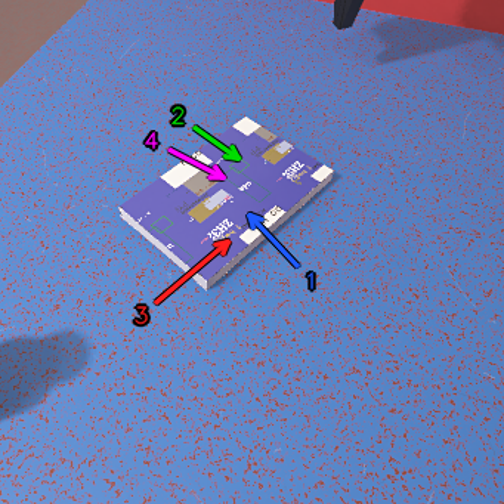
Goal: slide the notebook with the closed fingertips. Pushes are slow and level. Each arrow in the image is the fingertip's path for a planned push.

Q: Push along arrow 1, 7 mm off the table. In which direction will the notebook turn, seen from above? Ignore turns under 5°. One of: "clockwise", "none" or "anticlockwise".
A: none
